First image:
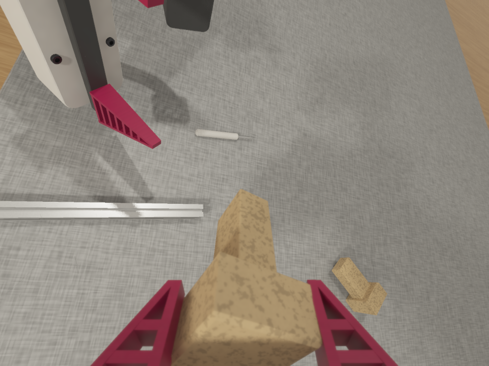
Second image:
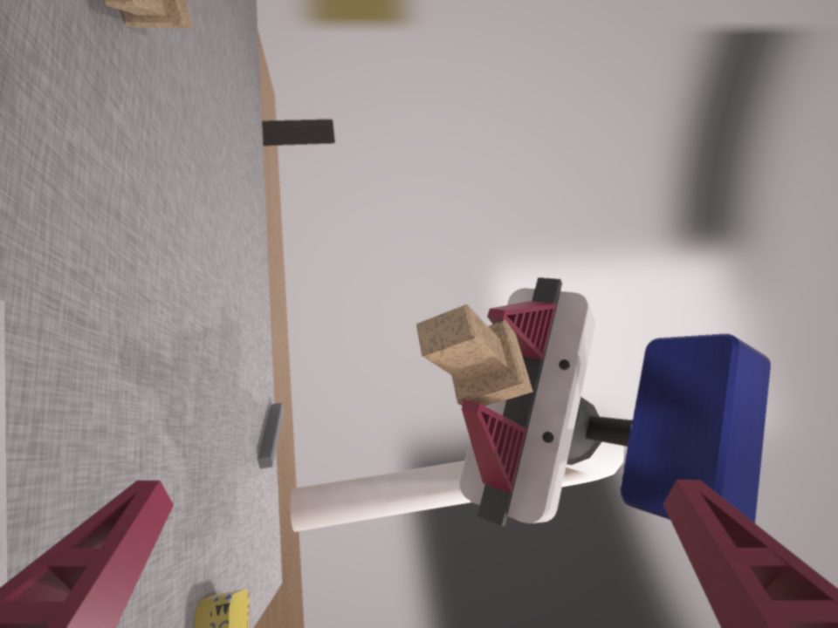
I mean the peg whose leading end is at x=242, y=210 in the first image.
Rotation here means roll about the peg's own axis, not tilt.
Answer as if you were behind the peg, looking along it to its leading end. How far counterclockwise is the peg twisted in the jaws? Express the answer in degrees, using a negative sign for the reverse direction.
-30

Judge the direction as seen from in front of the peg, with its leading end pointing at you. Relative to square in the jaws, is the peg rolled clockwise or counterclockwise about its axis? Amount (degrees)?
counterclockwise, 30°

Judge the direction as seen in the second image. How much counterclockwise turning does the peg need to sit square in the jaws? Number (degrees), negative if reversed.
-30

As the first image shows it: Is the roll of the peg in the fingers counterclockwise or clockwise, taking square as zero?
clockwise
